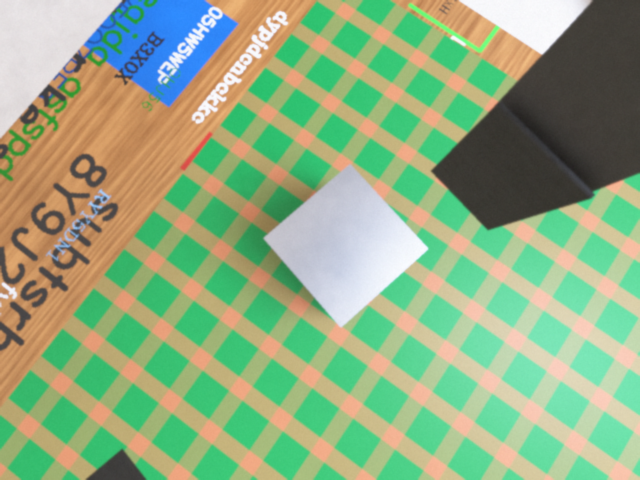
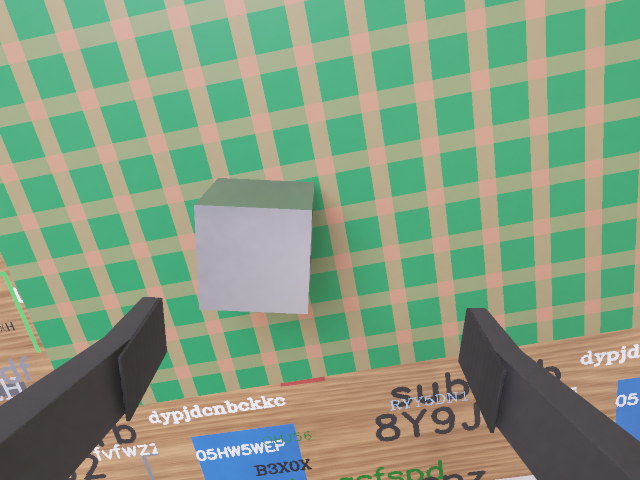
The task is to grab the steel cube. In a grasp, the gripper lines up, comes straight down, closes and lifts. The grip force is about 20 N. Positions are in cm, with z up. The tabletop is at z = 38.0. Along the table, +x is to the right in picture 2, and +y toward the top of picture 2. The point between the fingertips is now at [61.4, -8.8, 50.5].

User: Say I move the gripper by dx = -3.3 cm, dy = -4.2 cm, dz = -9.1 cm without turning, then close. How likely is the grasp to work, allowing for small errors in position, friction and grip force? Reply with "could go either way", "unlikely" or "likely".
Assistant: could go either way

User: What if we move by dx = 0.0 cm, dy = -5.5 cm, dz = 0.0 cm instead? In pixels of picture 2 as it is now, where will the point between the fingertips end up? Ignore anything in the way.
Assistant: [314, 475]

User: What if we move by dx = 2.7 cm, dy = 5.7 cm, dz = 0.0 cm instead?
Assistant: [422, 128]

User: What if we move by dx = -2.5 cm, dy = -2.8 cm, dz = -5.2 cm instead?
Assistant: [256, 322]

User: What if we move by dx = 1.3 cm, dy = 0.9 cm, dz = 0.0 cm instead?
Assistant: [358, 303]

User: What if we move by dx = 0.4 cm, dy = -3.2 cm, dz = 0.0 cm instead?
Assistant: [326, 420]

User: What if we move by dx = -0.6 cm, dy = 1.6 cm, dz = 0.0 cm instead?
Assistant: [290, 280]

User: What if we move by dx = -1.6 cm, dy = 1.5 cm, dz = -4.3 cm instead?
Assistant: [270, 229]
